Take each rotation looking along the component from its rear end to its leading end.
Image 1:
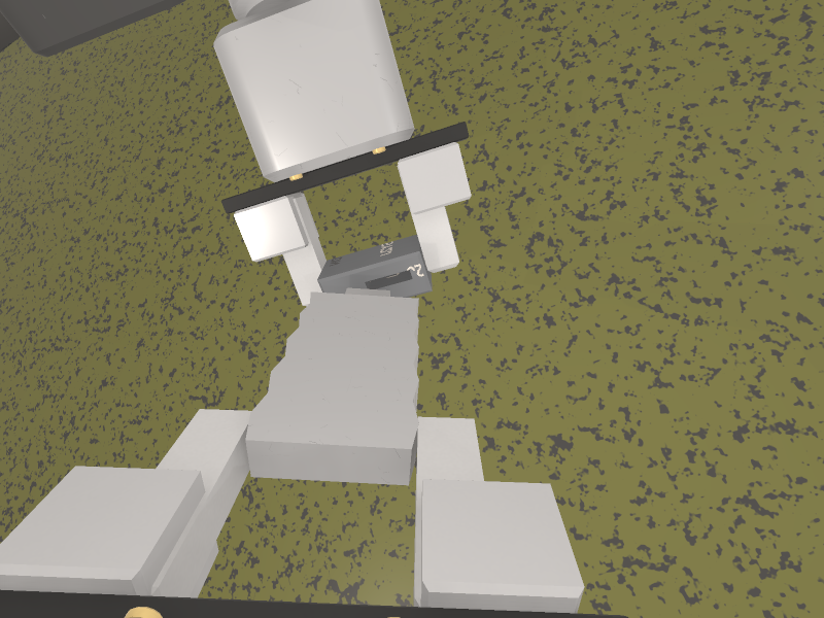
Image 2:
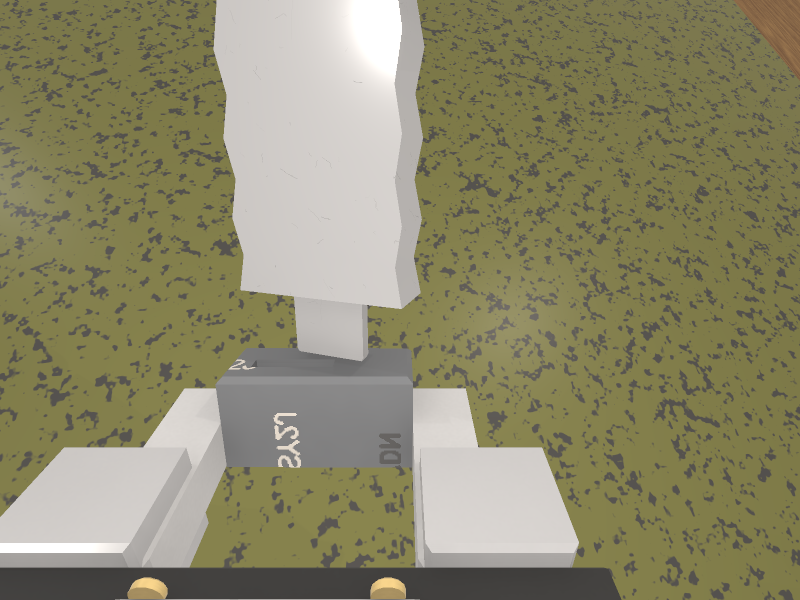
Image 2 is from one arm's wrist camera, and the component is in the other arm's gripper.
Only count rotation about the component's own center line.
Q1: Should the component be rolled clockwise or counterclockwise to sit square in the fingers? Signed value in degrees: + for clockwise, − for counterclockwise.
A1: -2
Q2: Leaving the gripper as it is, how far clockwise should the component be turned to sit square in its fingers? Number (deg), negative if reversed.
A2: -2
